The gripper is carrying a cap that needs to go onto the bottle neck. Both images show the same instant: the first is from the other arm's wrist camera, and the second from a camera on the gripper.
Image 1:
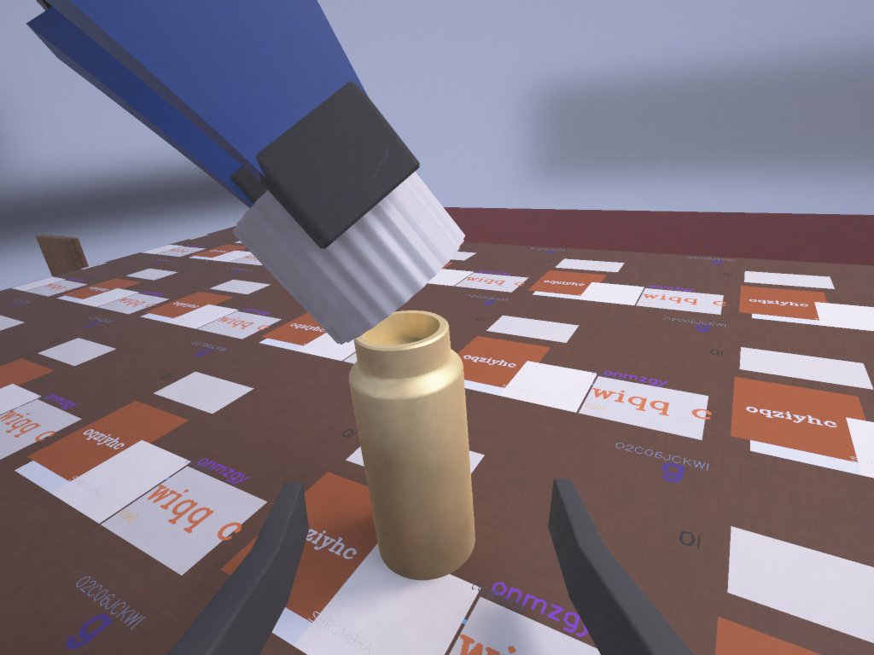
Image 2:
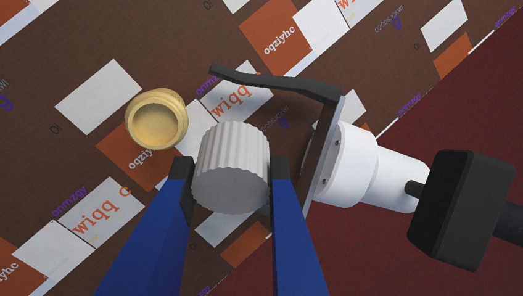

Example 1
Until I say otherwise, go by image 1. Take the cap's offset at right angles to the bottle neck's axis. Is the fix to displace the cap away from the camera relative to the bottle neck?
Yes
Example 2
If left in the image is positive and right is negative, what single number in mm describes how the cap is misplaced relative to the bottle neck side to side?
-0.9 mm
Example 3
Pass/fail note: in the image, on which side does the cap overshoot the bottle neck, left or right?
Right
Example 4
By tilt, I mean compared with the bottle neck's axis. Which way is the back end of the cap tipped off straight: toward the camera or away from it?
The back end is tipped away from the camera.
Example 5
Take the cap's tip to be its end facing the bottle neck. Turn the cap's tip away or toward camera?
away
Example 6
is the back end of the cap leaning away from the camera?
yes
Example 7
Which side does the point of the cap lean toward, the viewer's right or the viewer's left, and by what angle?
The viewer's right, 34°
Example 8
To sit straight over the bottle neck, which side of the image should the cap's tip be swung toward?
Left
